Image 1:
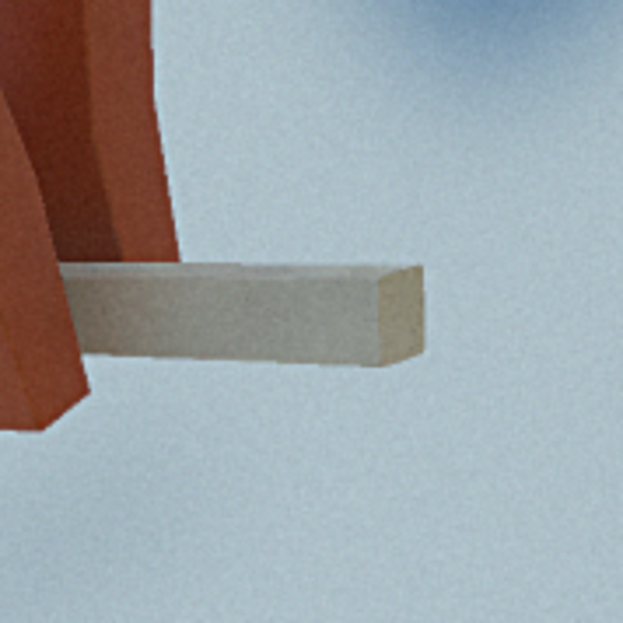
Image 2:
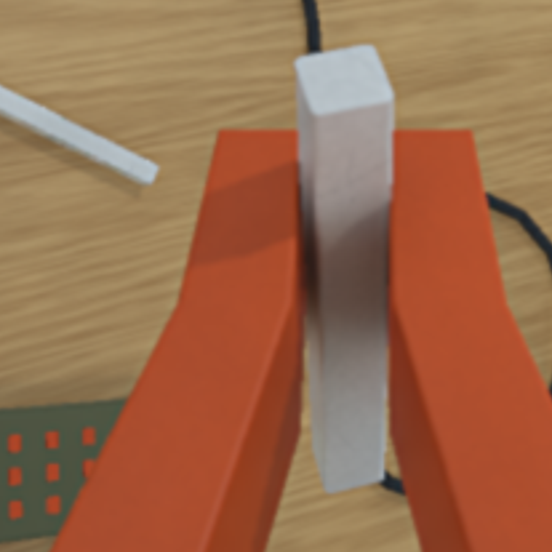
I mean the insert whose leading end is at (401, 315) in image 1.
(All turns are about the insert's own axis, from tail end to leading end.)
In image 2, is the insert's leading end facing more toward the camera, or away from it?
away

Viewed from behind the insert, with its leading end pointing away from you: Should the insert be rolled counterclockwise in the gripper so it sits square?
no

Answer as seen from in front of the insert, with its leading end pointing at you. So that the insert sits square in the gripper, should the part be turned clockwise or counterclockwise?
counterclockwise
